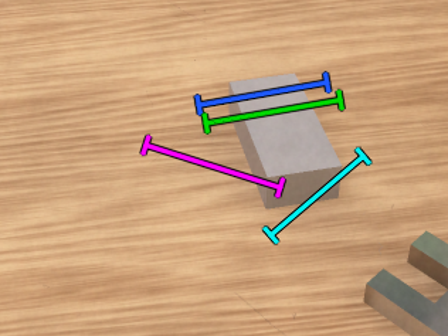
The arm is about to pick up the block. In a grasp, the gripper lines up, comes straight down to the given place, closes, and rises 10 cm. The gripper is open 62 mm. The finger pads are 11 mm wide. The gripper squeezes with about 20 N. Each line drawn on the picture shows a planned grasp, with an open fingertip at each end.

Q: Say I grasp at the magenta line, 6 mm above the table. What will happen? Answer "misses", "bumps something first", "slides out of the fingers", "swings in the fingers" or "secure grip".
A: bumps something first
